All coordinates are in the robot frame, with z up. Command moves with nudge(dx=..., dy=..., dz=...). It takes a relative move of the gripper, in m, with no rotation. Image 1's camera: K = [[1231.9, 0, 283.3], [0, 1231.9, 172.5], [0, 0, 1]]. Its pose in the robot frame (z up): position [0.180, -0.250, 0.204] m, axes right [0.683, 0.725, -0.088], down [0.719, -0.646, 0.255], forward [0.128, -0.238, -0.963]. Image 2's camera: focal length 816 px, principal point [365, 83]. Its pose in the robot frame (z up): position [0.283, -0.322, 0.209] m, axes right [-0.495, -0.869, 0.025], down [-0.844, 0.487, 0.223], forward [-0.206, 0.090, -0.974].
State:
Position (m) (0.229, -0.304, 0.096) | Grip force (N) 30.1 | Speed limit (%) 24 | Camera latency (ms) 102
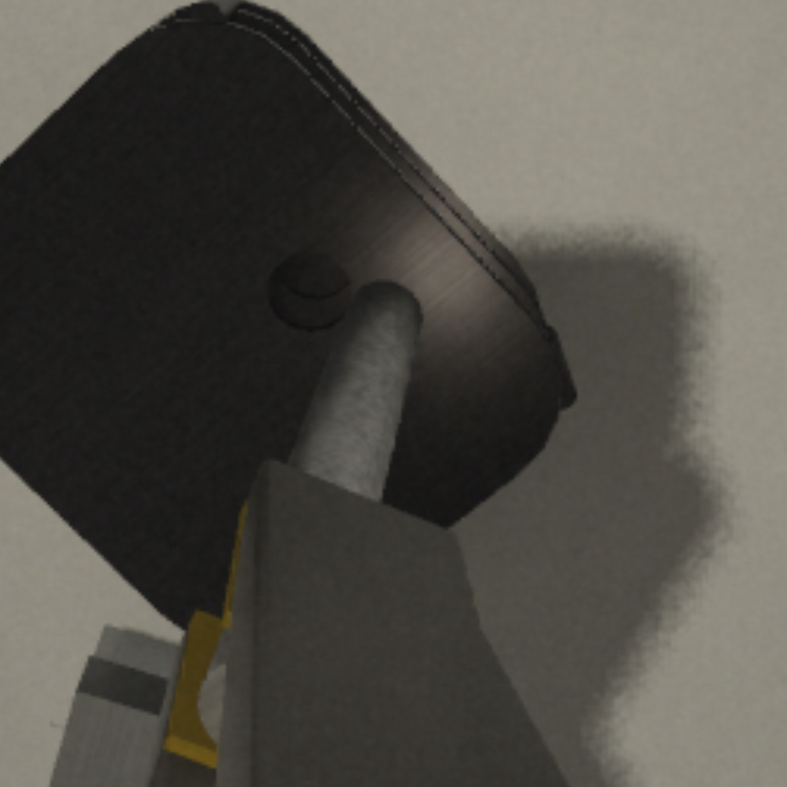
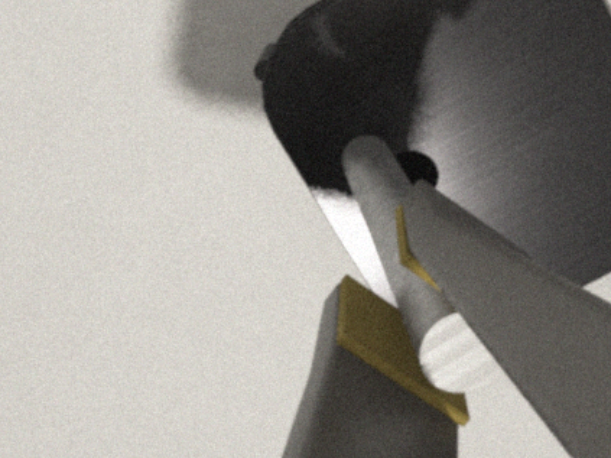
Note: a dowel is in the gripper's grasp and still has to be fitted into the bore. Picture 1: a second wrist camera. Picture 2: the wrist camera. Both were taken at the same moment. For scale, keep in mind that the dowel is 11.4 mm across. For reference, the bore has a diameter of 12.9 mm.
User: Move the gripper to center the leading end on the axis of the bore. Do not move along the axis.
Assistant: nudge(dx=-0.010, dy=-0.007, dz=0.000)
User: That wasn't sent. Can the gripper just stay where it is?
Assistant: nudge(dx=0.000, dy=0.000, dz=0.000)
